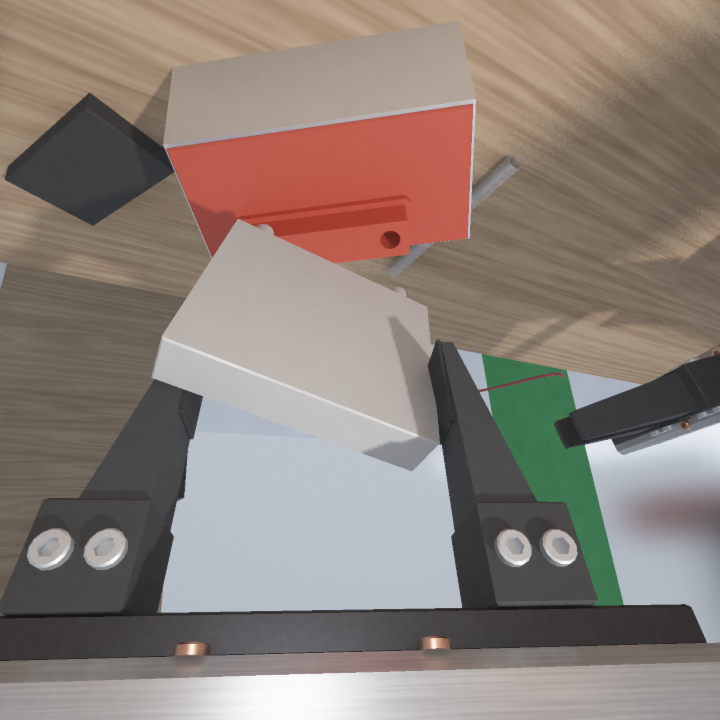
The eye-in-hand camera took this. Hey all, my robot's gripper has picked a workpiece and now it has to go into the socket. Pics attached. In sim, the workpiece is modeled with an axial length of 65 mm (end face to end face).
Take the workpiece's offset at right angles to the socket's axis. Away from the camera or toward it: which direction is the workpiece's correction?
Away from the camera.
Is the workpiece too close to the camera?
Yes.
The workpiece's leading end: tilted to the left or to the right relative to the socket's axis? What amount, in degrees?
Right, 5°
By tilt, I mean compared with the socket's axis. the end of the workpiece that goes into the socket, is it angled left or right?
right
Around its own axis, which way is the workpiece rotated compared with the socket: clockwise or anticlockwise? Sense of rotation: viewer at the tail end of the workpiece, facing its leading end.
Clockwise
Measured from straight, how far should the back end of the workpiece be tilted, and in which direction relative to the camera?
5°, away from the camera
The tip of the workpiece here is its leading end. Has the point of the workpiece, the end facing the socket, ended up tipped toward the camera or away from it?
Away from it
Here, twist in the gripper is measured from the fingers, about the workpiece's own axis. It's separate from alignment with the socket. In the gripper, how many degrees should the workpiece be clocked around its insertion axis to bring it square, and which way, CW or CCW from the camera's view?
21° CCW
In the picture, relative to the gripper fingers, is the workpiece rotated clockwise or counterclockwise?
It's rotated clockwise.
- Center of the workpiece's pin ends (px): (333, 264)
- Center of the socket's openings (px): (322, 248)
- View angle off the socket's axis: 32°
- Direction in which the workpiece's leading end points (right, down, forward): [0.06, -0.64, 0.76]
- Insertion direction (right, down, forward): [-0.01, -0.71, 0.70]
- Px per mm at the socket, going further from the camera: 2.6
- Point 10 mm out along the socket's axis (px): (321, 264)
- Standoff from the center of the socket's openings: 12.8 mm
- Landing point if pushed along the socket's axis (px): (334, 242)
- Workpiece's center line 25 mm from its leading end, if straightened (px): (330, 314)
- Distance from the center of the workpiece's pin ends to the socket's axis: 4.6 mm
